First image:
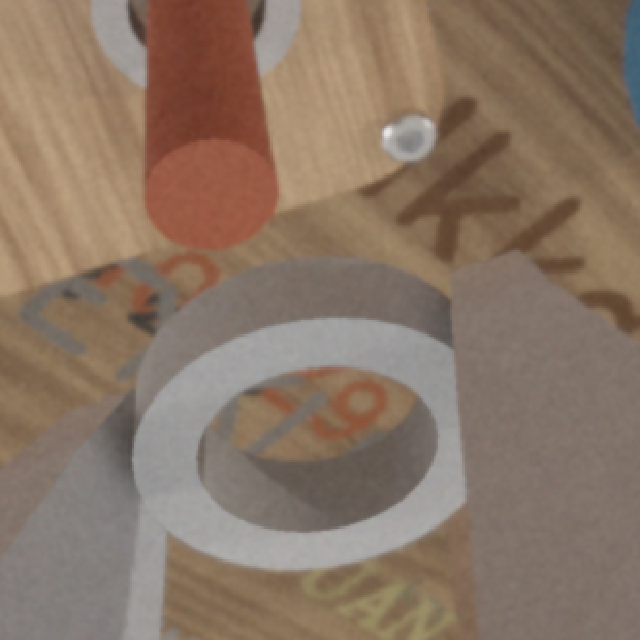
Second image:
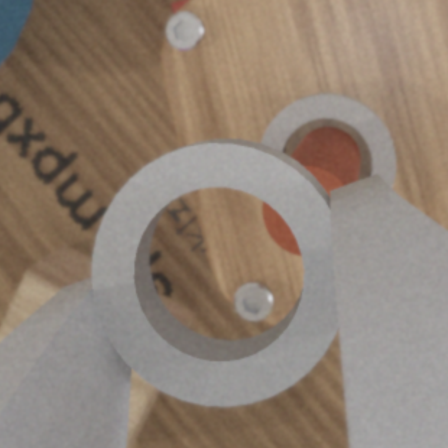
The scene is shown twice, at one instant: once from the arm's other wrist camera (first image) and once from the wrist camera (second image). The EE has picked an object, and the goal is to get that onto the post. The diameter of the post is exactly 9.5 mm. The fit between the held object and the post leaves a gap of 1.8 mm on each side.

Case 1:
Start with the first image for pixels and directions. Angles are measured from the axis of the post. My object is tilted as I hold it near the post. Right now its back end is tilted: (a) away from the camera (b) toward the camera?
a
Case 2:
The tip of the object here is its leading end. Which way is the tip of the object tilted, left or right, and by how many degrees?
Right, 2 degrees
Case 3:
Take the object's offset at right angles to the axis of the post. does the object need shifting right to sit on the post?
no
